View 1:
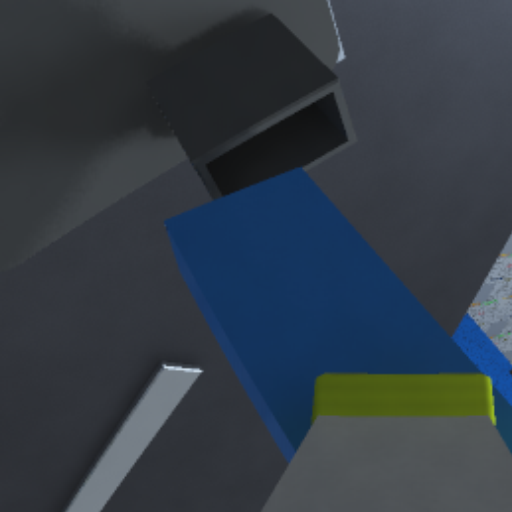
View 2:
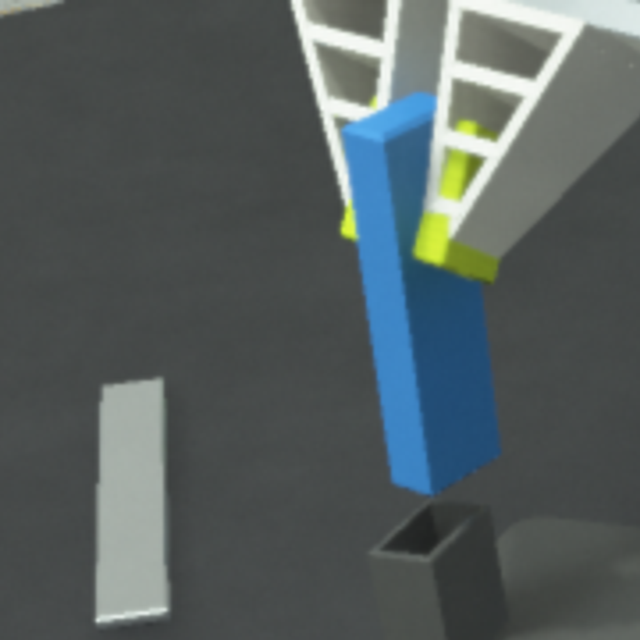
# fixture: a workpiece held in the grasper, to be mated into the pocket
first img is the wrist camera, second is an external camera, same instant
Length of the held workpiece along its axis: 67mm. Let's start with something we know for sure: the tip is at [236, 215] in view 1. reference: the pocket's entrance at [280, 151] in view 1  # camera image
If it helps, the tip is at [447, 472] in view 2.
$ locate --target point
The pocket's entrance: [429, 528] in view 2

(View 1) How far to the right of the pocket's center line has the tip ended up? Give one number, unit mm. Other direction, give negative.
-10.3

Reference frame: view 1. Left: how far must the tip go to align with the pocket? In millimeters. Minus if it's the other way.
-10.3

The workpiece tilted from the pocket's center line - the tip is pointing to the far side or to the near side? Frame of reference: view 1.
far side

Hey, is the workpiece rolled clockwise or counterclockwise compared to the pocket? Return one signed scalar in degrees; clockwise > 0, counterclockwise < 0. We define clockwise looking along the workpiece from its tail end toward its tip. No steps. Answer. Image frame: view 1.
13

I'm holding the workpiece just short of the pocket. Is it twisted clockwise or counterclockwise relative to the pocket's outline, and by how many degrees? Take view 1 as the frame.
Clockwise, 13 degrees.
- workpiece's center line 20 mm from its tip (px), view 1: [301, 308]
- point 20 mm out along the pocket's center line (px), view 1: [346, 237]
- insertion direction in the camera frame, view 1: [-0.54, -0.63, 0.56]
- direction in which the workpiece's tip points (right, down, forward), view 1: [-0.54, -0.58, 0.61]
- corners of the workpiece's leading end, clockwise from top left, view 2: [400, 486], [463, 449], [494, 459], [431, 497]
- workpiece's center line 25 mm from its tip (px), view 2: [431, 345]
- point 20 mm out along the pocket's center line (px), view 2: [410, 426]
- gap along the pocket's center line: 6.5 mm
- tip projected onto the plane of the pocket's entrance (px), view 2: [453, 505]
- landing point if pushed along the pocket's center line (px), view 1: [219, 188]

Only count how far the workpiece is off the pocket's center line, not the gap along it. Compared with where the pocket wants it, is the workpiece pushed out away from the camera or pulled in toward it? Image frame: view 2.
Pushed out

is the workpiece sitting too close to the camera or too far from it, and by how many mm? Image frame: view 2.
too far from the camera, 8.8 mm
